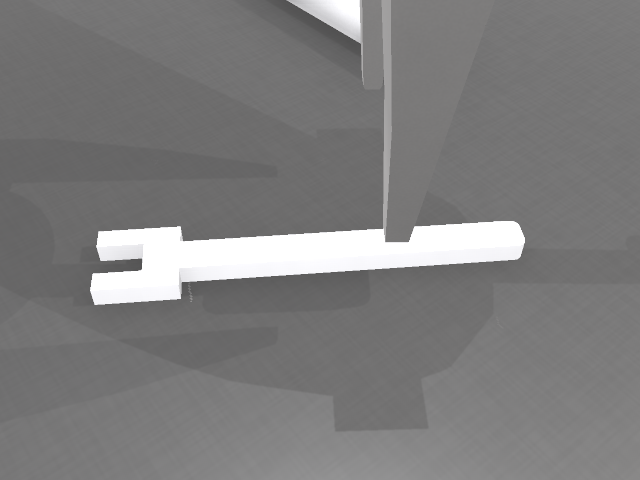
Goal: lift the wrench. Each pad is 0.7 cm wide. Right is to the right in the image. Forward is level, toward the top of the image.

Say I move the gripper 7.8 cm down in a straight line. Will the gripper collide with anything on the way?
Yes
